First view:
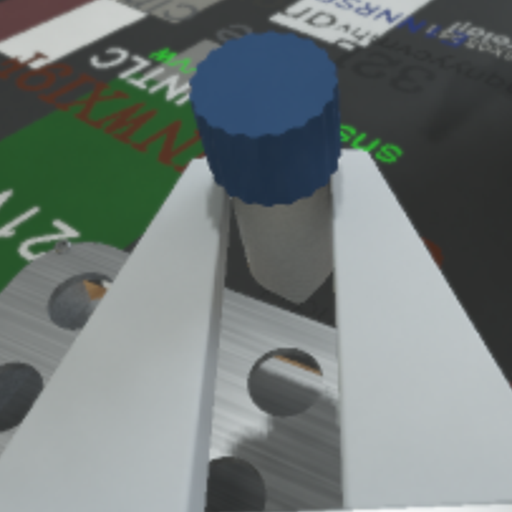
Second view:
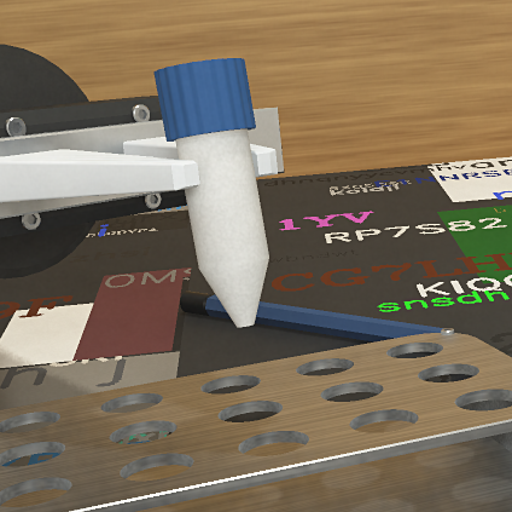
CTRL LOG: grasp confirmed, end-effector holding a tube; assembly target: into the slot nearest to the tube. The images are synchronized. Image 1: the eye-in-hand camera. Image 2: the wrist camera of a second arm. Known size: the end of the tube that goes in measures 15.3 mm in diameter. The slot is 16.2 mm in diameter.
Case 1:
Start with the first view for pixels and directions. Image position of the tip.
(298, 294)
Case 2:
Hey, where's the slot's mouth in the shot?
(285, 380)
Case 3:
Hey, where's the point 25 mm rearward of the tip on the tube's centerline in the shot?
(285, 217)
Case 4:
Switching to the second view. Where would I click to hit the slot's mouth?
(273, 443)
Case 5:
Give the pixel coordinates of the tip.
(245, 325)
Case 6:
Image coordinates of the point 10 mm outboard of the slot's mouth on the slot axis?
(268, 401)
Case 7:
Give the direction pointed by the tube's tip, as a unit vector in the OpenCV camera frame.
[0.15, 0.97, 0.17]
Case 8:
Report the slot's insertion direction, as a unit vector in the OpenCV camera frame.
[0.10, 0.96, 0.27]
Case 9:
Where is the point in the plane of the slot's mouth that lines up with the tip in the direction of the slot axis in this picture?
(262, 450)
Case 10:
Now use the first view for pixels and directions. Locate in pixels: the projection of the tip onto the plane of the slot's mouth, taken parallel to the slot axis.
(305, 374)
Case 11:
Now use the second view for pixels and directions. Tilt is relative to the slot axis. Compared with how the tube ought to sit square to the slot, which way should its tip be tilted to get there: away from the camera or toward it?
Away from the camera
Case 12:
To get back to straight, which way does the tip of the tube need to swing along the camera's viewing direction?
Away from the camera
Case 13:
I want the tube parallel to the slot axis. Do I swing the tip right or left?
Left
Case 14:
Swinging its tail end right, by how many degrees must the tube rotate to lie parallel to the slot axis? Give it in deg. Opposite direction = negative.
2
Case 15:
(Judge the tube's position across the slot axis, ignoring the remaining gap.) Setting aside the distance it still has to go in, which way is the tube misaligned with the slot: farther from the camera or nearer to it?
Nearer
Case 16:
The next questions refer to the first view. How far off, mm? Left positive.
-4 mm
